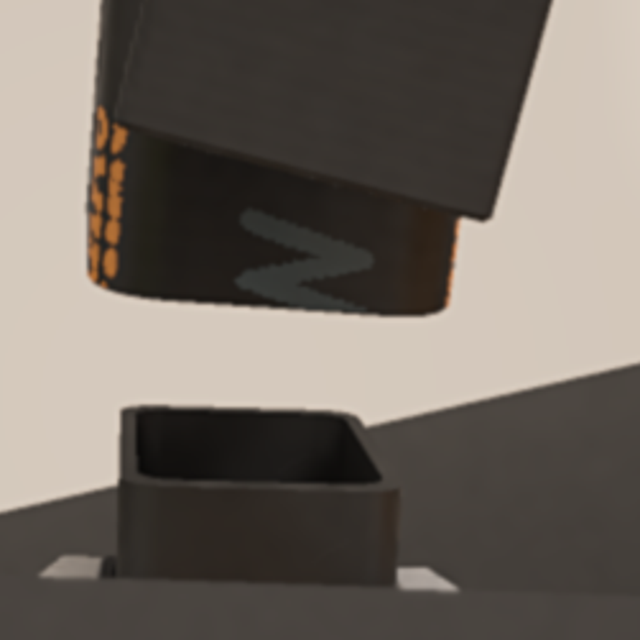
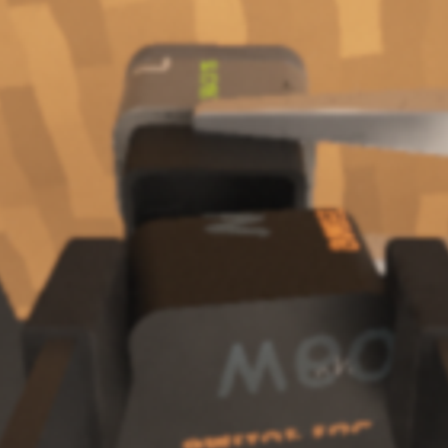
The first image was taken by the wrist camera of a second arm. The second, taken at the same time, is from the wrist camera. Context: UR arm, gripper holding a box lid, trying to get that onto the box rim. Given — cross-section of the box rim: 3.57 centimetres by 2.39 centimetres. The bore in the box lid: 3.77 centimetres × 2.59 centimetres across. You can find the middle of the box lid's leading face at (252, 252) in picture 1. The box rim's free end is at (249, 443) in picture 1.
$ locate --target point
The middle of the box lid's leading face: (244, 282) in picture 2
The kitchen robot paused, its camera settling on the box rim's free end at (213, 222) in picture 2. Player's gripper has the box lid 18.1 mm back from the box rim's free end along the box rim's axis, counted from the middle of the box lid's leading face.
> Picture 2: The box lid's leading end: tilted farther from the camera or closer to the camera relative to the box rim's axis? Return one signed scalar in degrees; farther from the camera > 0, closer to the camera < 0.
3
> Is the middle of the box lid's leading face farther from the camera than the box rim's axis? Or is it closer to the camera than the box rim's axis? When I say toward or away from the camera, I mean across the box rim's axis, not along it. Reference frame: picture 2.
farther
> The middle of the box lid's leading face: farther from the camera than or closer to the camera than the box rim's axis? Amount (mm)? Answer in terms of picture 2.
1 mm farther
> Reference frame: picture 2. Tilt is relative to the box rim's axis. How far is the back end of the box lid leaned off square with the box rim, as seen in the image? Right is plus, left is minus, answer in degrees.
6°
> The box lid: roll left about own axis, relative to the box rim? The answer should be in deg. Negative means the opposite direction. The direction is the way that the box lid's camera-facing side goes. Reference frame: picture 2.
2
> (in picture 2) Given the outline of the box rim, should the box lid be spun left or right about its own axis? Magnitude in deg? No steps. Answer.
2° right
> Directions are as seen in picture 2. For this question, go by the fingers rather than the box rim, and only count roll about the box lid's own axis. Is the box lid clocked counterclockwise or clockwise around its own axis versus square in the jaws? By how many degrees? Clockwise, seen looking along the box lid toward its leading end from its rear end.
0°
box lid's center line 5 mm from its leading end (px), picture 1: (257, 195)
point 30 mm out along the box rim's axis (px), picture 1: (263, 111)
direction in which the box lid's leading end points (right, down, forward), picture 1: [-0.09, 0.95, 0.29]
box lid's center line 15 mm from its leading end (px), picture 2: (256, 334)
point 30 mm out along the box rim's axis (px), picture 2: (212, 321)
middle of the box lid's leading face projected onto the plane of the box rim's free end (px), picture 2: (242, 226)
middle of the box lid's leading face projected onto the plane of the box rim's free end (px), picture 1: (243, 456)
